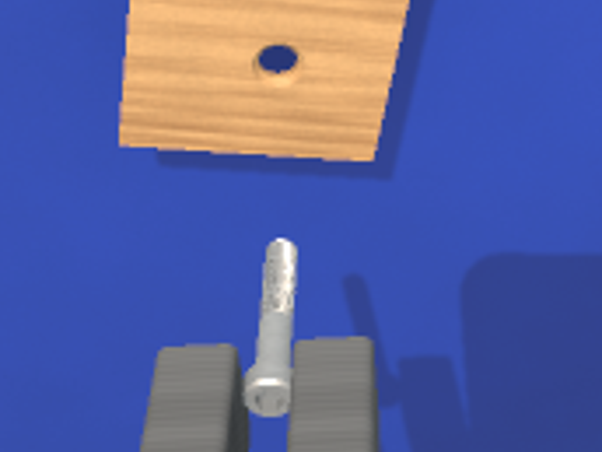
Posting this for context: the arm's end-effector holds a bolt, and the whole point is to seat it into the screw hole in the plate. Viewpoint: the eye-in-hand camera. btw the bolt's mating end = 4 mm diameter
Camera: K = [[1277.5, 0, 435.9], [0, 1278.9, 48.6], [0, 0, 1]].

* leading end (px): (281, 250)
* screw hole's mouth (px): (278, 65)
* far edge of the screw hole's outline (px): (279, 81)
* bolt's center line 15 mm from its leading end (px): (274, 337)
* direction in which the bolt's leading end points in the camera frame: [-0.05, -0.55, 0.83]
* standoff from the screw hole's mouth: 26.2 mm
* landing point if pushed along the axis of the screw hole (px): (274, 121)
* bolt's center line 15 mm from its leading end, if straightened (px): (287, 340)
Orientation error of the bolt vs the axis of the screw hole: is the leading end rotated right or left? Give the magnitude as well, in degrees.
5° right
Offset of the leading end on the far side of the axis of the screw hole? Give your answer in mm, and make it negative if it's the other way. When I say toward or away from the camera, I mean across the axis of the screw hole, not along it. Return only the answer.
9.9
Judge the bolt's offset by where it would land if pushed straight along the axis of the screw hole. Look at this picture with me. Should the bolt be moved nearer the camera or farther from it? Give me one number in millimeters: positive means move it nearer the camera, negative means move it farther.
+9.9 mm
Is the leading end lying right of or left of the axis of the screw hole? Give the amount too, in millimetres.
1.2 mm left
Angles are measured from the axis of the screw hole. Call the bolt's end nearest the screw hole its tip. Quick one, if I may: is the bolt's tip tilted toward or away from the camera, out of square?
Away
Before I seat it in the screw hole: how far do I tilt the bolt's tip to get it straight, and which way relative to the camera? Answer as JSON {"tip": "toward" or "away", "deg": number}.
{"tip": "toward", "deg": 2}
